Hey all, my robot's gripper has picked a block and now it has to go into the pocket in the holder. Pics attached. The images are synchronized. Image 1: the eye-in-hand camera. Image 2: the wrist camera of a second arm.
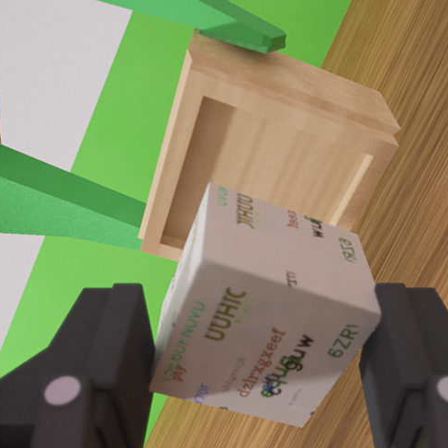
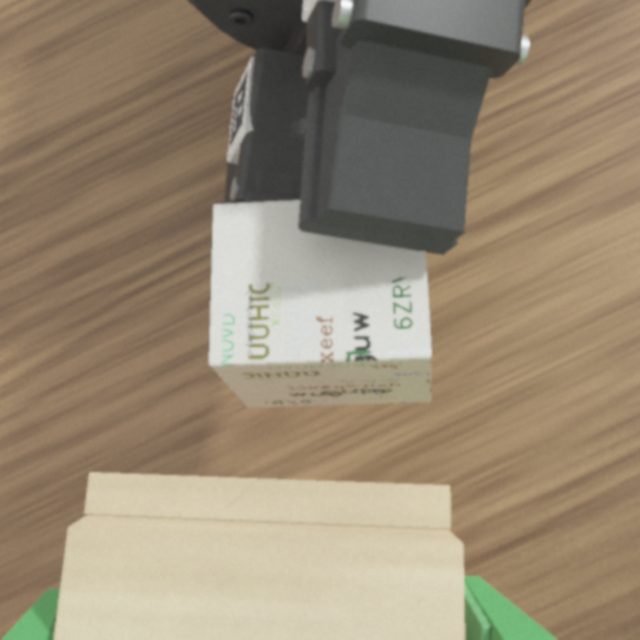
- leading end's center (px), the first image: (255, 269)
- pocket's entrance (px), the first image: (260, 202)
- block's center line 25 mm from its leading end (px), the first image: (259, 352)
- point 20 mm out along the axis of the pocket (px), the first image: (261, 253)
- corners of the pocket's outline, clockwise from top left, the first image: (203, 95), (373, 156), (303, 284), (159, 243)
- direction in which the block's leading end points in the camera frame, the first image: [-0.03, -0.60, 0.80]
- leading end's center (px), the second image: (329, 385)
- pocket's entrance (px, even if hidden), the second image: (284, 498)
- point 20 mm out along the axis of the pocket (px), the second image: (290, 369)
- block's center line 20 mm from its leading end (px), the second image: (327, 266)
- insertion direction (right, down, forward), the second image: [-0.04, 0.93, -0.36]
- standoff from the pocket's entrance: 1.78 cm
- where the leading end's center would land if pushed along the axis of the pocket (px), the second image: (325, 500)
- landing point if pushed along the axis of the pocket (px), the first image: (255, 224)

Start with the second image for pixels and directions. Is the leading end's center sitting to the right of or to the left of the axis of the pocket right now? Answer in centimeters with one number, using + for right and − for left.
+0.63

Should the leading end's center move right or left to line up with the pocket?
left

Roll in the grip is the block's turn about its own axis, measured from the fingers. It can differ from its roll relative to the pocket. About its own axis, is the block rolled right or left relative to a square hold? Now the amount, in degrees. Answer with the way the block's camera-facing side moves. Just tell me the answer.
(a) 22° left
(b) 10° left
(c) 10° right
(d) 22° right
a

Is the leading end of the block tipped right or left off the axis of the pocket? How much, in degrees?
right, 3°

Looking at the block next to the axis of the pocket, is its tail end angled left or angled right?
left

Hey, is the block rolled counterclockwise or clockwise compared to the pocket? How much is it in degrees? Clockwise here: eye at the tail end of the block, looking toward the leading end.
clockwise, 2°

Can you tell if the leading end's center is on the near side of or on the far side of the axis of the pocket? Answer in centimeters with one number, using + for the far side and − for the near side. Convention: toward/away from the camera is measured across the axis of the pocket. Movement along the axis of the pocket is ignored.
+0.06

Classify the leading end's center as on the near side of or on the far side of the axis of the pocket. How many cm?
far side, 0.06 cm

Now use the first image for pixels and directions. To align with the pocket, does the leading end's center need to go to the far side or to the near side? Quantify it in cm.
near side, 0.62 cm

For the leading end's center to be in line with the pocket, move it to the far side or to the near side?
near side

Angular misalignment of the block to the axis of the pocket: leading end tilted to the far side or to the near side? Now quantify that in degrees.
far side, 3°

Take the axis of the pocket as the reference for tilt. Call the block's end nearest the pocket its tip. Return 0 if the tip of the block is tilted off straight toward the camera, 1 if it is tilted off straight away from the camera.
1
